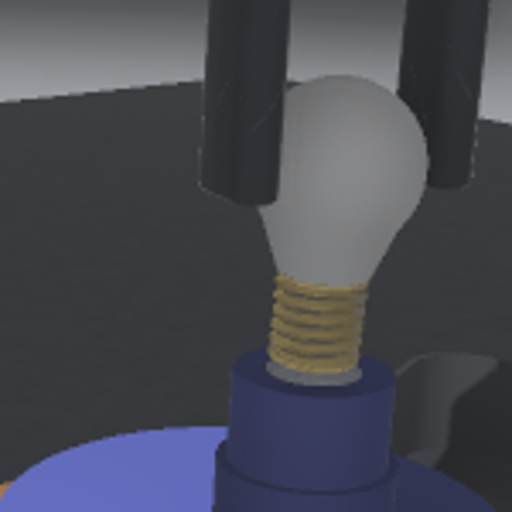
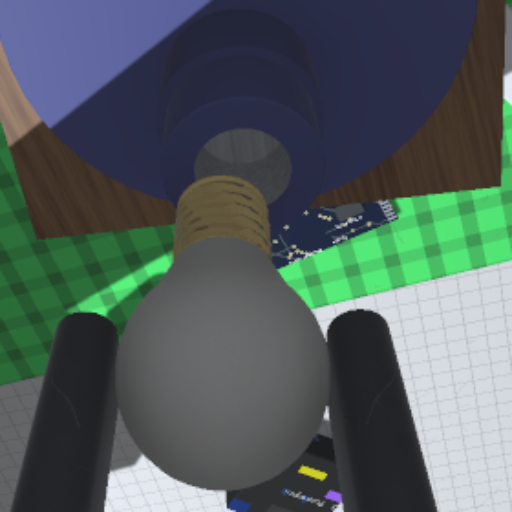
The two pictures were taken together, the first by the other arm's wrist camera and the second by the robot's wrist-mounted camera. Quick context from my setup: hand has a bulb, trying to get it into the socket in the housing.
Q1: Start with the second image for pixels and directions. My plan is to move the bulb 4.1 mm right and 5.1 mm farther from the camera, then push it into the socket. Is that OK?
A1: Not yet. That move goes the wrong way. Tilt the bulb's back end 4 deg closer to the camera, pivoting on its leading end. Shift the bulb 4.1 mm right and 5.1 mm closer to the camera. Then slide it straight in.
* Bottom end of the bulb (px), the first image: (312, 357)
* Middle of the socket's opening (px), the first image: (313, 369)
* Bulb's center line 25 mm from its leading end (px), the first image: (329, 226)
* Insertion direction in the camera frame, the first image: [-0.02, 0.94, 0.34]
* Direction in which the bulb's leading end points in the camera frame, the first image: [-0.06, 0.92, 0.40]
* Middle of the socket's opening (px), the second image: (242, 170)
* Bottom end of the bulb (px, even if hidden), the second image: (221, 209)
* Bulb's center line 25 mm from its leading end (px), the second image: (222, 312)
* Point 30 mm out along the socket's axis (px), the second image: (248, 277)
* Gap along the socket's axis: 4.7 mm
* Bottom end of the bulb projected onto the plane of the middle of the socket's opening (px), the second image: (221, 194)
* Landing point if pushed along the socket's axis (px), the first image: (310, 381)
